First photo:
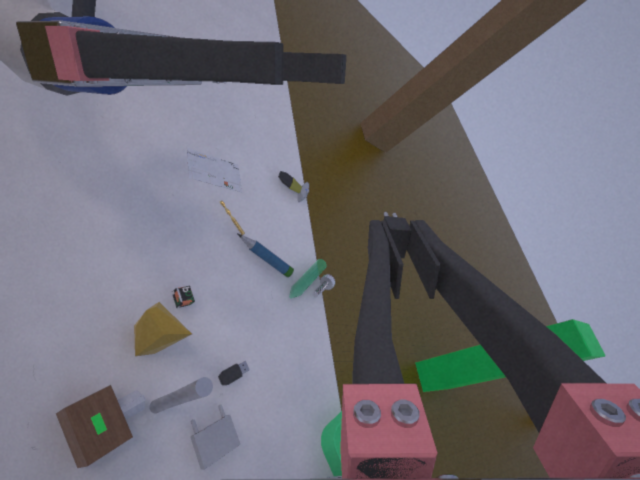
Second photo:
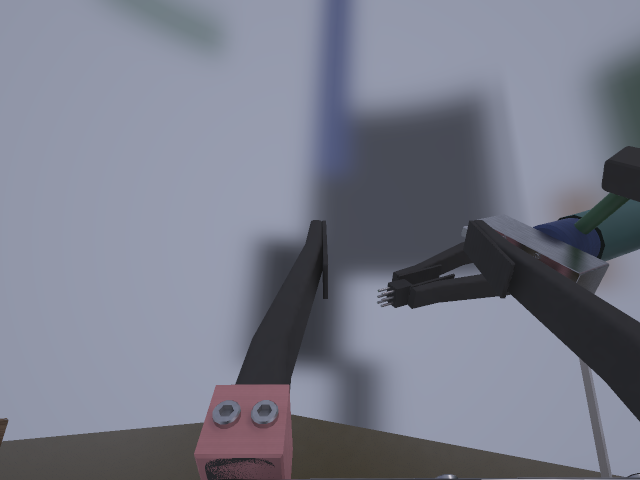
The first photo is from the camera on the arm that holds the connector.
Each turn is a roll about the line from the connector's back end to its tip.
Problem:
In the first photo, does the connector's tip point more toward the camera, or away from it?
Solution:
Away

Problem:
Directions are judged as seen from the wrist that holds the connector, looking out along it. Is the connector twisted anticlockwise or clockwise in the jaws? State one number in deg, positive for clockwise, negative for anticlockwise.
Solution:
7

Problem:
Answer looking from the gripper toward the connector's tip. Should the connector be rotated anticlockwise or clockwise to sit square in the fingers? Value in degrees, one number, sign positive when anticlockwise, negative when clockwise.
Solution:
7

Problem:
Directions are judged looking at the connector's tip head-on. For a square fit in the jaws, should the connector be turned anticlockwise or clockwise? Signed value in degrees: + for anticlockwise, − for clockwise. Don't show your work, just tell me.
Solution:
-7
